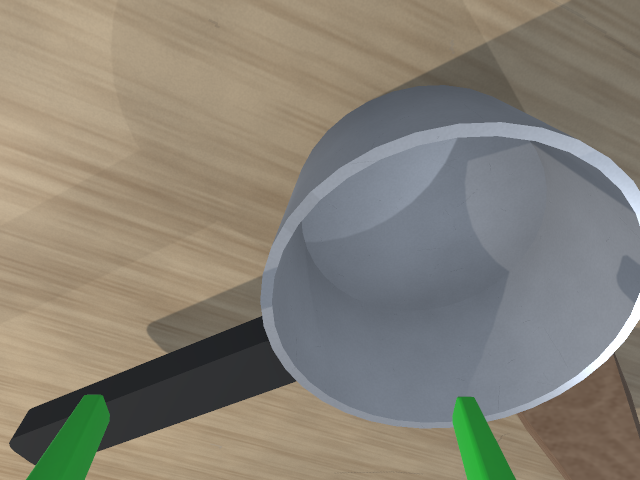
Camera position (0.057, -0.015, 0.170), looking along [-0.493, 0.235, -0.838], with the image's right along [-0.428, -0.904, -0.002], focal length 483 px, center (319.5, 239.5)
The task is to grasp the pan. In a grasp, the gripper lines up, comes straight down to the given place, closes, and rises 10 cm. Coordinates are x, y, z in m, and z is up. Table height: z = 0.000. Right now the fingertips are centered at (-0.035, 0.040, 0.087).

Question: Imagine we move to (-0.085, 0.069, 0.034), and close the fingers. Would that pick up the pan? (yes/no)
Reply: no

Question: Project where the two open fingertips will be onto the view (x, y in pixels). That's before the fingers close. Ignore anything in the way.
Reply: (175, 390) and (394, 392)

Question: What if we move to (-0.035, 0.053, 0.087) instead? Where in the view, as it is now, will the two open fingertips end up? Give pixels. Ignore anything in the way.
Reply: (68, 418) and (408, 420)

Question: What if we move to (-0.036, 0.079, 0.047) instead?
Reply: (62, 344) and (322, 345)
